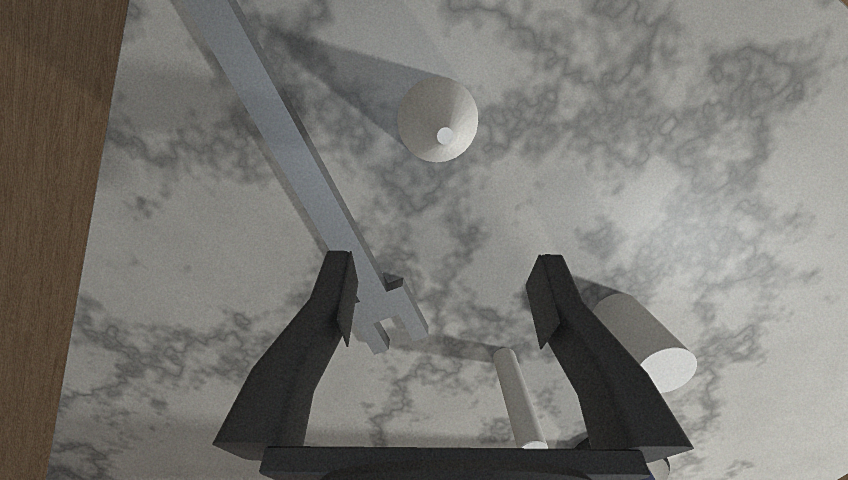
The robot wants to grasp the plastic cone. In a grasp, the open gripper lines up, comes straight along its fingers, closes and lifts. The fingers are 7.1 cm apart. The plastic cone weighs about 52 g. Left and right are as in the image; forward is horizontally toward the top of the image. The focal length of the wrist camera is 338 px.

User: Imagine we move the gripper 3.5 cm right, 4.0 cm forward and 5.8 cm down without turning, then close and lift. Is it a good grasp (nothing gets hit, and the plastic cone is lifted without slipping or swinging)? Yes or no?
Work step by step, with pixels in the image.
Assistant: Open fingertips: (437, 144) and (575, 147)
Their height above the table: 4.5 cm
Way in: a finger hits the plastic cone at (439, 147).
Answer: No
